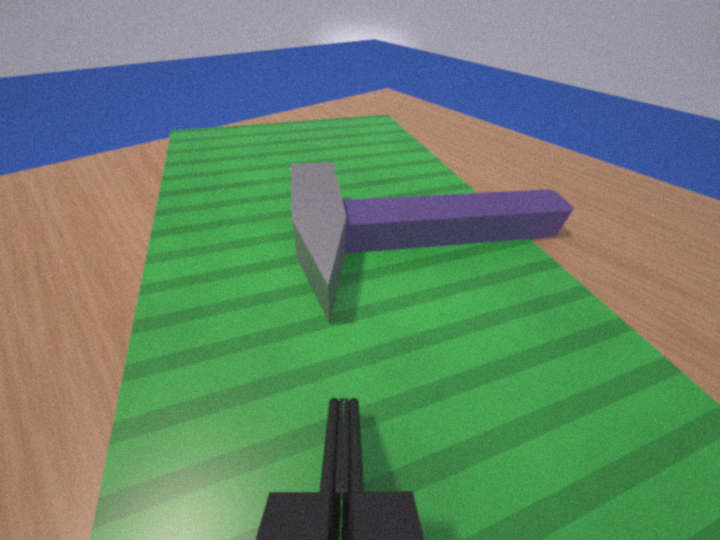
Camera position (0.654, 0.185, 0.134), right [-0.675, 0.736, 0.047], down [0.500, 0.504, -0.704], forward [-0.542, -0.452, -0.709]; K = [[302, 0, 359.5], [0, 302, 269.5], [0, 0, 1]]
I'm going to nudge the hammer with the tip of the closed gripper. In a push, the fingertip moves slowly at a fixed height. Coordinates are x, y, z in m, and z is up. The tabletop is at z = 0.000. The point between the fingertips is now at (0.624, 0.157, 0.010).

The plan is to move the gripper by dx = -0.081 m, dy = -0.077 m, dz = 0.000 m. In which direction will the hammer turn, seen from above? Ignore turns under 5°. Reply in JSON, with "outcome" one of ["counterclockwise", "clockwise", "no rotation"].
{"outcome": "no rotation"}

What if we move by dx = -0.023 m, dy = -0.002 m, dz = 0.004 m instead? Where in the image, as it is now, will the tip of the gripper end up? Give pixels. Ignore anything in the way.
(379, 371)

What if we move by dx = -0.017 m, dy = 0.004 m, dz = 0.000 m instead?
(379, 396)

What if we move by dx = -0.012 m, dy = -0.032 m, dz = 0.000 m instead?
(312, 349)
